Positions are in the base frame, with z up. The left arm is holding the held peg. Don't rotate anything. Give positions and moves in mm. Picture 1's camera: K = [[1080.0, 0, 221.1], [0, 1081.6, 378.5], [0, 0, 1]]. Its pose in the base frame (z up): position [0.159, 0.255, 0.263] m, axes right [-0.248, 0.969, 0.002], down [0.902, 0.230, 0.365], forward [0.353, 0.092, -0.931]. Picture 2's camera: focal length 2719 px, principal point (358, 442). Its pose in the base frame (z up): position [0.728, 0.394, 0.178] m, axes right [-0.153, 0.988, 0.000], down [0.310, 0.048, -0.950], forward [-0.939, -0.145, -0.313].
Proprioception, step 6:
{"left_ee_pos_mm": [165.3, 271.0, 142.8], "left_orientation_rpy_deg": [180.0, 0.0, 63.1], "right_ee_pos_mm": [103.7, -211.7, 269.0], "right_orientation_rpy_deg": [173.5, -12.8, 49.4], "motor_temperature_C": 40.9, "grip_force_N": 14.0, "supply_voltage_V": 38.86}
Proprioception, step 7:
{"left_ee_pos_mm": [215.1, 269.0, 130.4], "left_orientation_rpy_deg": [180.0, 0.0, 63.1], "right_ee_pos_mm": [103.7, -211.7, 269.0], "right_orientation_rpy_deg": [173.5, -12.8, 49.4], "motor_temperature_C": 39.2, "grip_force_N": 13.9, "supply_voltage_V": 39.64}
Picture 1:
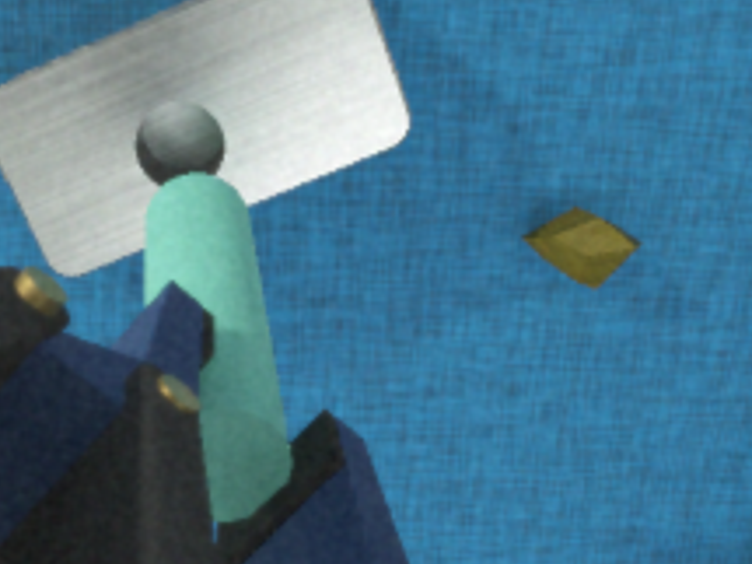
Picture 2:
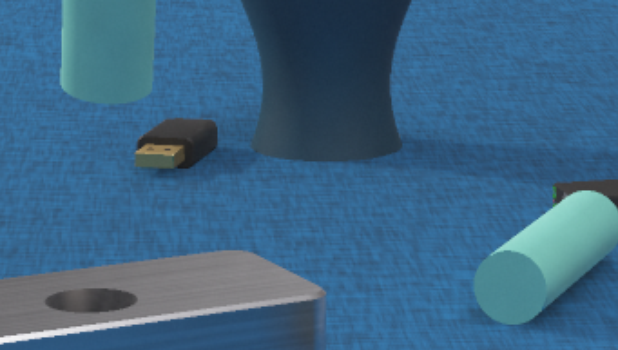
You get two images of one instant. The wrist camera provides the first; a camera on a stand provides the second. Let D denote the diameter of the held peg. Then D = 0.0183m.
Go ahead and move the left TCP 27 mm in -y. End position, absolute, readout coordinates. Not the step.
[215.1, 242.0, 130.4]
